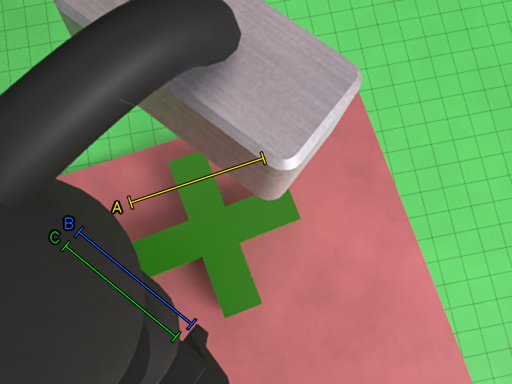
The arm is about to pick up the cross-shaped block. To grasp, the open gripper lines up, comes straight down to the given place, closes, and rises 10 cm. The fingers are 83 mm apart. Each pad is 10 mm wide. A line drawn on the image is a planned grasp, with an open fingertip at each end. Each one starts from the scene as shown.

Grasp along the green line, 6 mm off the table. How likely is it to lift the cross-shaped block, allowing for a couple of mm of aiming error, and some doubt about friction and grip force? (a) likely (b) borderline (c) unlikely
c

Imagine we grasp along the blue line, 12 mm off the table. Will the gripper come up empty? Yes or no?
Yes
